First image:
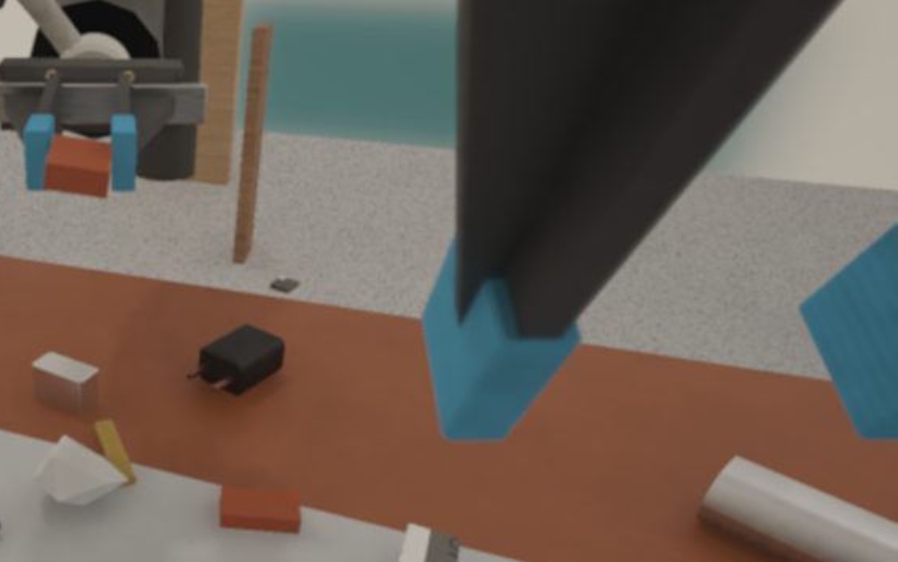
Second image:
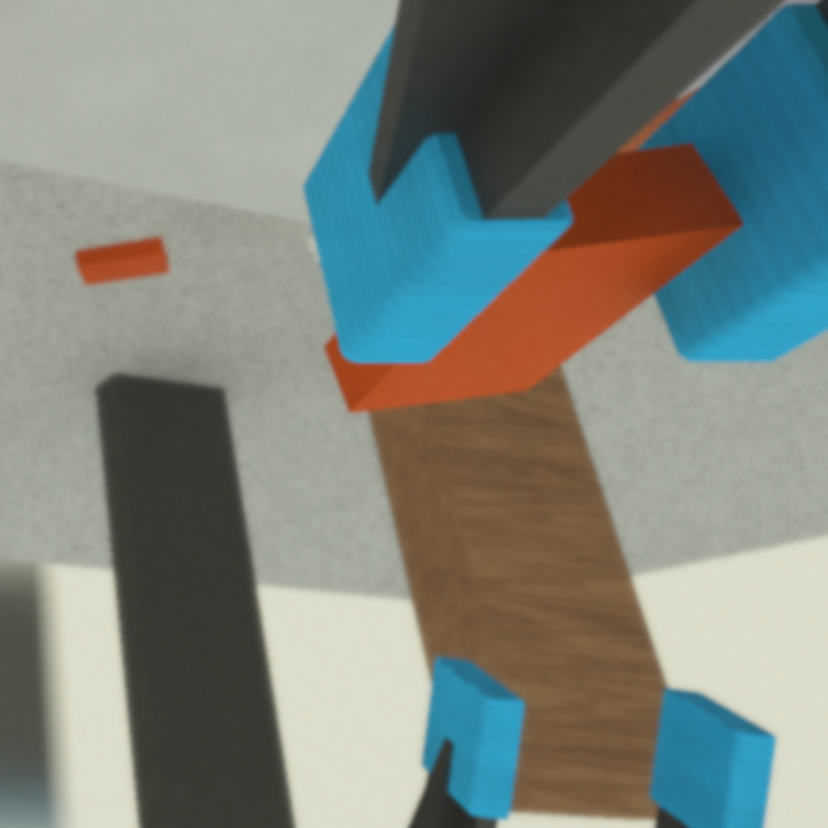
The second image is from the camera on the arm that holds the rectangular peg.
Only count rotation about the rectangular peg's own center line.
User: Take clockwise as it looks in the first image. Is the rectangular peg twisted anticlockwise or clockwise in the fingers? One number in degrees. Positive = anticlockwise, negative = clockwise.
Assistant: -8
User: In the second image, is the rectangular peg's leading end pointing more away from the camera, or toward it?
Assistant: Away
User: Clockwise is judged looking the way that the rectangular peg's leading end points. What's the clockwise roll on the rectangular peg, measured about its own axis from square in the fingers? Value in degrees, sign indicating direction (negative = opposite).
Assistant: -8
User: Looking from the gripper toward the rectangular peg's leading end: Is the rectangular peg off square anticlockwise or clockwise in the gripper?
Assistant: Anticlockwise
